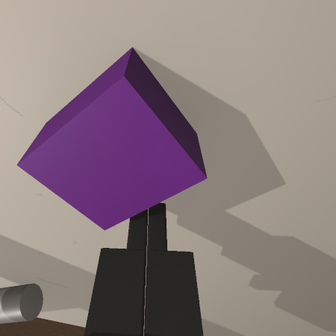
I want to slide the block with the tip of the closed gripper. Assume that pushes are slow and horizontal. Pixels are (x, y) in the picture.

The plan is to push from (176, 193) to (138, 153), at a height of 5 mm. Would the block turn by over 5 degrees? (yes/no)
no
